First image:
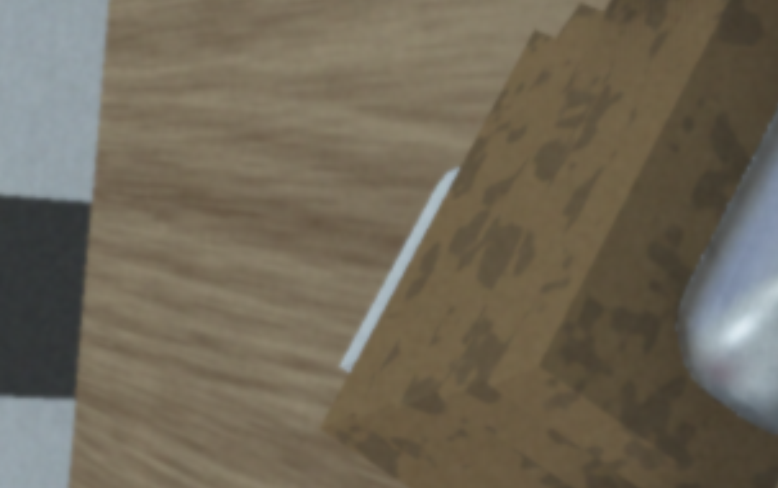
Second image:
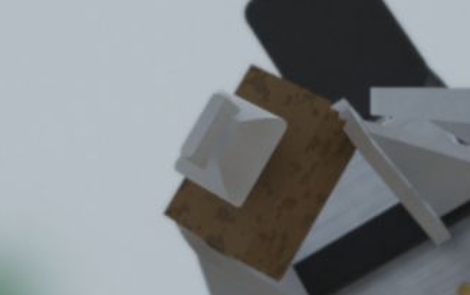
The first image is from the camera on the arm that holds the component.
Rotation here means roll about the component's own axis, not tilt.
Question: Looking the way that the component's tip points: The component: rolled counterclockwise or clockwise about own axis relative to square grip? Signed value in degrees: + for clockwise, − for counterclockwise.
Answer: 30

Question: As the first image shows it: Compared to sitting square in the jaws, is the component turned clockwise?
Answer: yes

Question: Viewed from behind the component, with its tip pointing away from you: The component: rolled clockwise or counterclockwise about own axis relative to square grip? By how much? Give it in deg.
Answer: clockwise, 30 degrees
